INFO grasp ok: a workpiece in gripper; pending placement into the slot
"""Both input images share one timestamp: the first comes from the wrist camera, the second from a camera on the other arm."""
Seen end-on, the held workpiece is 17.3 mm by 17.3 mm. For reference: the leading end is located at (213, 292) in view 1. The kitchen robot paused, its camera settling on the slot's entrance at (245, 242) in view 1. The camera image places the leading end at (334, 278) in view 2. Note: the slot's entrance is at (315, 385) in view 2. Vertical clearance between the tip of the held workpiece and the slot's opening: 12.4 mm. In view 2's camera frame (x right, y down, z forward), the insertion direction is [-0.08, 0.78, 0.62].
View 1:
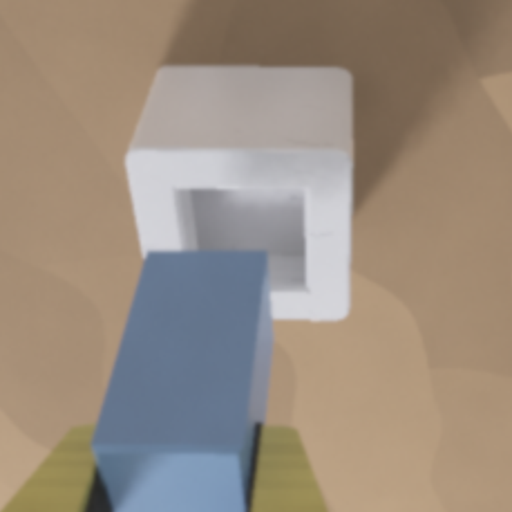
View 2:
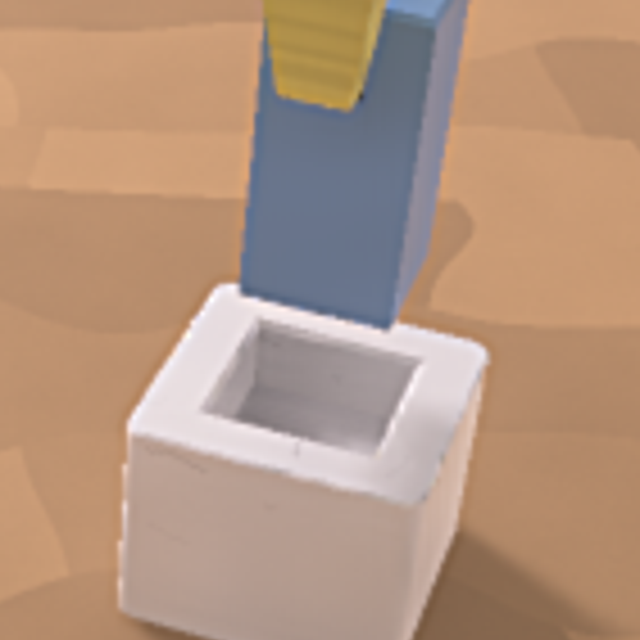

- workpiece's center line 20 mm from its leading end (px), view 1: (195, 391)
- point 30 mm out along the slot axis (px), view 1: (224, 377)
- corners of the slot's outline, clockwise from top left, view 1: (177, 190), (304, 192), (306, 289), (191, 287)
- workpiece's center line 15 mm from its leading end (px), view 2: (349, 160)
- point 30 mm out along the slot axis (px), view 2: (344, 154)
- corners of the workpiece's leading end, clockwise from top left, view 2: (286, 228), (420, 260), (385, 331), (245, 297)
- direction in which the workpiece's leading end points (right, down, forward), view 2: [-0.08, 0.78, 0.62]
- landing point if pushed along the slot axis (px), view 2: (322, 368)
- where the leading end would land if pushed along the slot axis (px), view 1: (223, 242)

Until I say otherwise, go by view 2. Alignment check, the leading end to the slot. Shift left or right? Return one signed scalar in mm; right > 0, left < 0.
-1

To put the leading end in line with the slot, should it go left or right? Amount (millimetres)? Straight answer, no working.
left, 1 mm

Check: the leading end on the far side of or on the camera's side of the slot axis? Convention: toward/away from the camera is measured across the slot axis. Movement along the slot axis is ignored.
far side

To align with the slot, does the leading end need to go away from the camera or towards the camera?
towards

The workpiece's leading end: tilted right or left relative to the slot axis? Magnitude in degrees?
0°
